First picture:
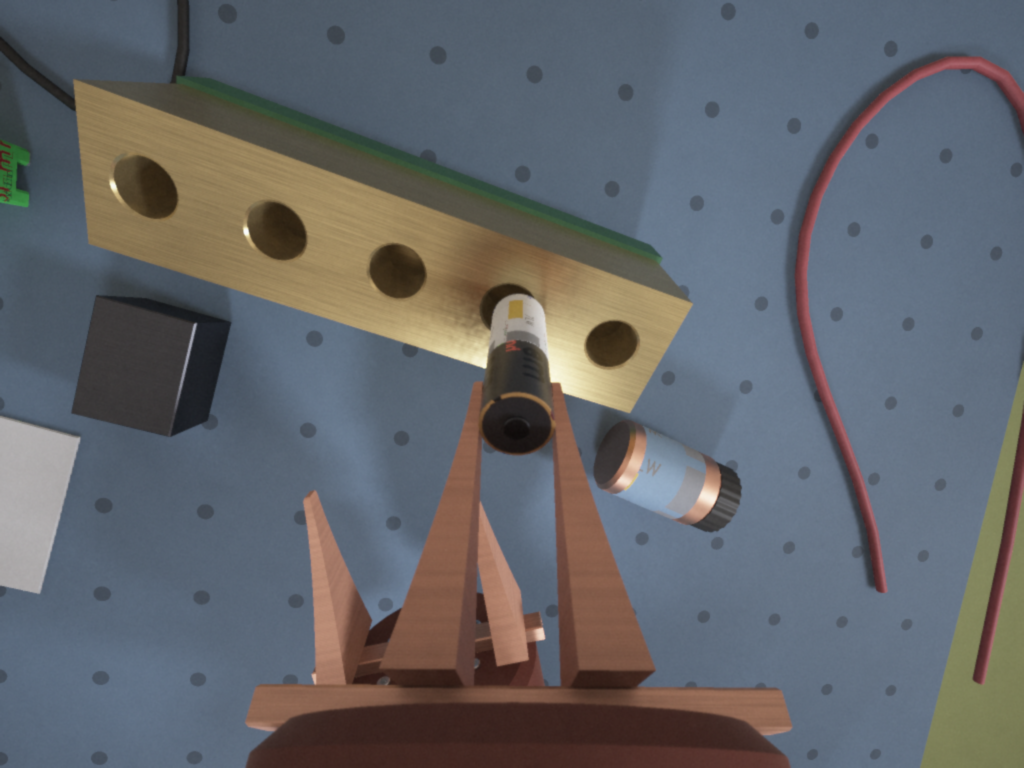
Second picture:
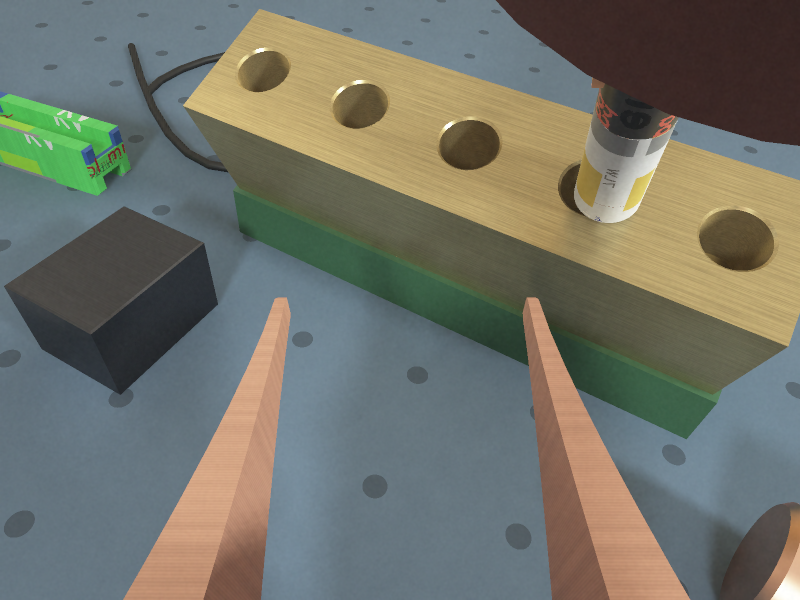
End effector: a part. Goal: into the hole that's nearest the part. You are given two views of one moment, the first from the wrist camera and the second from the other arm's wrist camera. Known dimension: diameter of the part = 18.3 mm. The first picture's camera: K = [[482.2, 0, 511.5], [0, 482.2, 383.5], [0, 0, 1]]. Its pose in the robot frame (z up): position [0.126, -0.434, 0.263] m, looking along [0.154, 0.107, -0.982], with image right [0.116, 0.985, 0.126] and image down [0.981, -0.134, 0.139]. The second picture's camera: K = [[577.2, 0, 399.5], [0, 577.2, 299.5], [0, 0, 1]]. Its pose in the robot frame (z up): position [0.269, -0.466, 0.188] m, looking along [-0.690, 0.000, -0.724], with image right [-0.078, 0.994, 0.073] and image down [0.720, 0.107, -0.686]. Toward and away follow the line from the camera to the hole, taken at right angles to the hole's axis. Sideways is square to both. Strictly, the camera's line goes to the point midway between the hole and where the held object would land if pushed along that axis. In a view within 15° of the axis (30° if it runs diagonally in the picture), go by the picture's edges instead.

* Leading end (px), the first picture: [518, 318]
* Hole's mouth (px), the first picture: [508, 310]
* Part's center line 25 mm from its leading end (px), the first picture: [518, 350]
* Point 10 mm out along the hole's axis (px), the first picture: [507, 322]
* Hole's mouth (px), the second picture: [593, 187]
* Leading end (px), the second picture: [606, 195]
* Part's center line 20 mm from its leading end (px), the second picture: [621, 152]
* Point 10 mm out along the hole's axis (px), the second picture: [600, 166]
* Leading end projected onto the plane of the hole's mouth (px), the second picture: [606, 196]
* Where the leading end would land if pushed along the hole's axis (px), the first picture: [518, 318]
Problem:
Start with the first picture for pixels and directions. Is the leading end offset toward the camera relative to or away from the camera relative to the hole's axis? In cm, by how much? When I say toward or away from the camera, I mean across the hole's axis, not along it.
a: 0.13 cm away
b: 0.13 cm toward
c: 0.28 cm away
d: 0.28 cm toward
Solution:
c
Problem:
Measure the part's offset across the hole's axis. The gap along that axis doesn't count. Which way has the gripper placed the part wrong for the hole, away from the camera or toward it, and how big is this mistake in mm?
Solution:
Away from the camera, 2.8 mm.
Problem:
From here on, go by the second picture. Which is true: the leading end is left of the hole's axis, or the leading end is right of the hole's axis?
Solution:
Right
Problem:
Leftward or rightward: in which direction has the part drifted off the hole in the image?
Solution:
Rightward
